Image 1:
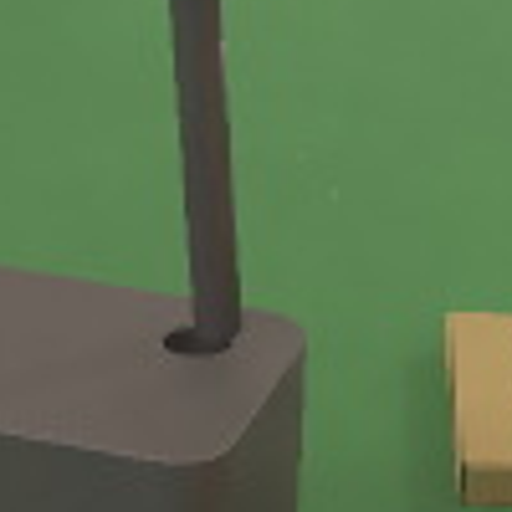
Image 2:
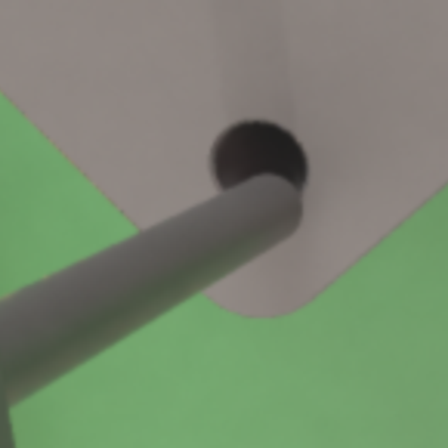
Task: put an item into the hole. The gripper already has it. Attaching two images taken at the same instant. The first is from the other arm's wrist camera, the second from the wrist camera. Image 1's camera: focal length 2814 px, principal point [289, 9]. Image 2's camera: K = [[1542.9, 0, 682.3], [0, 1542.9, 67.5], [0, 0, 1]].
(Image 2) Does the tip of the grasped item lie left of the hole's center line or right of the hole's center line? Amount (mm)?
right, 1 mm
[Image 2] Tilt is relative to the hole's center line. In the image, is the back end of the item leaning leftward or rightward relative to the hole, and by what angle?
Leftward, 3°
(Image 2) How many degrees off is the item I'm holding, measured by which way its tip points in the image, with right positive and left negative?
3°
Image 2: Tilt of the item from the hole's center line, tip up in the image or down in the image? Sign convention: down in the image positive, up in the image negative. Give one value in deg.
+8
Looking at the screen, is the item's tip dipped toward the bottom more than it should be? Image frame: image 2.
Yes
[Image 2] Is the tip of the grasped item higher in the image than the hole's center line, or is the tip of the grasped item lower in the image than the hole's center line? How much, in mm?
lower, 4 mm
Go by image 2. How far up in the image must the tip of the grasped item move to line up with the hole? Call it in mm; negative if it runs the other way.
+4
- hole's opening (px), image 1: [196, 340]
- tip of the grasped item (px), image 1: [218, 327]
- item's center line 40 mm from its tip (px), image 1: [197, 33]
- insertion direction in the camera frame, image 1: [-0.04, 0.95, 0.32]
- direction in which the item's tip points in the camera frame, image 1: [0.05, 0.90, 0.43]
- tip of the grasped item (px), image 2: [268, 209]
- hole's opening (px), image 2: [259, 167]
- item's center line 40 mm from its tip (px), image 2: [27, 339]
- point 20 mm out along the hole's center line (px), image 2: [174, 252]
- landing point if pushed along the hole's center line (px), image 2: [271, 206]
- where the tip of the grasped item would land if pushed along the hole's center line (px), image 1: [218, 332]
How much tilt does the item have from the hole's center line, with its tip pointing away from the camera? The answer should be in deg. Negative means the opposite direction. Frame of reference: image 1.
+7
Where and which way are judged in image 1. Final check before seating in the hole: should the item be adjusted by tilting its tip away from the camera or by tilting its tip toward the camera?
It should be adjusted by tilting its tip 7° toward the camera.
